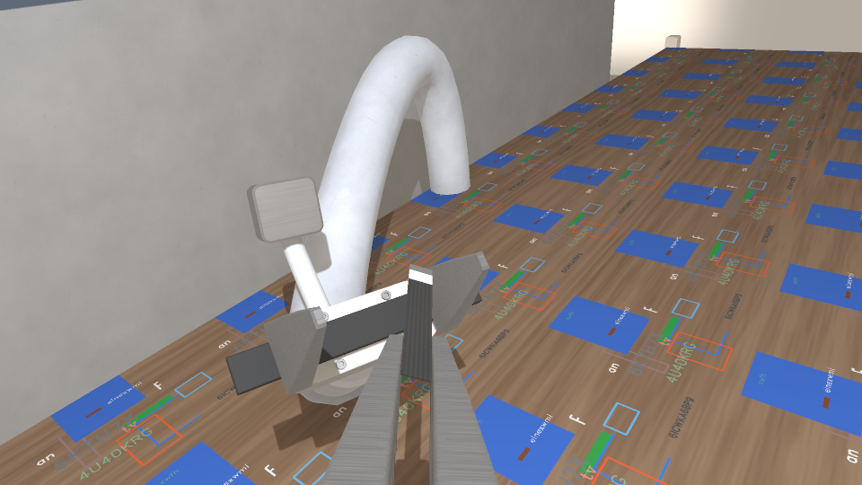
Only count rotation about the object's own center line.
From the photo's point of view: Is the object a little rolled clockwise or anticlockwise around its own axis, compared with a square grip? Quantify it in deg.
15 degrees clockwise
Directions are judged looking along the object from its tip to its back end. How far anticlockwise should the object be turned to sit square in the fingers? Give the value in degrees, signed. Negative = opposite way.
-15
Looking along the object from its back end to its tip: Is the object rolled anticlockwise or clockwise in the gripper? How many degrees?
15 degrees clockwise
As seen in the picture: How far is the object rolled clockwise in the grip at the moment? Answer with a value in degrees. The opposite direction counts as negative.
15
